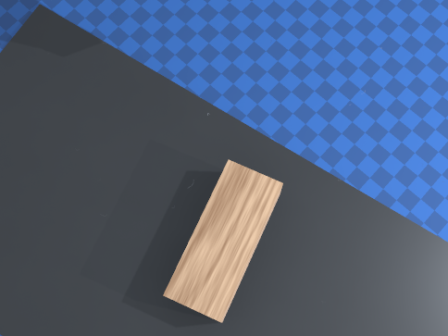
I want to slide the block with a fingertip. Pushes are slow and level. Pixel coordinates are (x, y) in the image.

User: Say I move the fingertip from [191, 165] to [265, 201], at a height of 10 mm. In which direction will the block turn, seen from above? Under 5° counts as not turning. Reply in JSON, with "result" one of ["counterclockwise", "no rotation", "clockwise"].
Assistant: {"result": "clockwise"}
